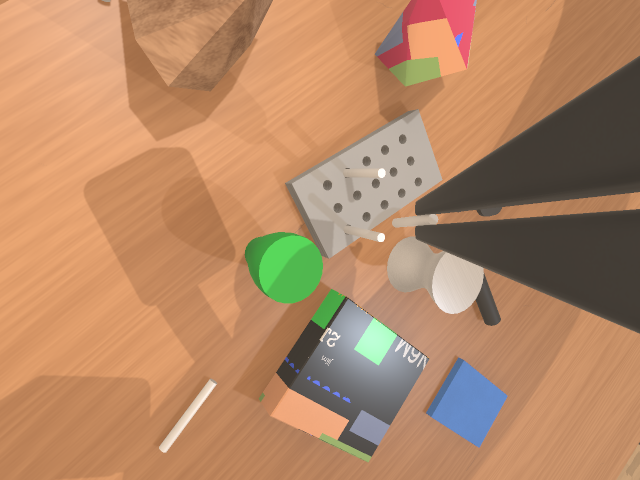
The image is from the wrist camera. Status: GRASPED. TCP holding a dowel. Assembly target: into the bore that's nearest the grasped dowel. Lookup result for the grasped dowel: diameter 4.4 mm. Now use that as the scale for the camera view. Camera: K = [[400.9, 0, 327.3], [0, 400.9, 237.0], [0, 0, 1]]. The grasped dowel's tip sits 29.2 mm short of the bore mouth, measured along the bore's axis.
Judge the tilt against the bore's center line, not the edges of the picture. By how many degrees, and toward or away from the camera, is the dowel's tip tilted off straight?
17 degrees, away from the camera.
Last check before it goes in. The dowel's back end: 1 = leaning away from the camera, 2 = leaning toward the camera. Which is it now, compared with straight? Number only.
2
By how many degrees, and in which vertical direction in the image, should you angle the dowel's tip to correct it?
6° up
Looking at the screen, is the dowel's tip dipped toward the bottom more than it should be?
Yes
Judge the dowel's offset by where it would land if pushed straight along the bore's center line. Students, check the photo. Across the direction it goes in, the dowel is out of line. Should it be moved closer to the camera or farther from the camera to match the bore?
Farther
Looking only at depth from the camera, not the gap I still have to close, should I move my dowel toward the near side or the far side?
Toward the far side.
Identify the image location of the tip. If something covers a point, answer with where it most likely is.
[396, 222]
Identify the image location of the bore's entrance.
[366, 216]
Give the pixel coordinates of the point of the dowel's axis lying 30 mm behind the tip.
[424, 220]
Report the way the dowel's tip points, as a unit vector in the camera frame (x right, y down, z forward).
[-0.21, 0.00, 0.98]
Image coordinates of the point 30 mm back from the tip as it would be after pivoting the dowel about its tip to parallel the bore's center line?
[441, 230]
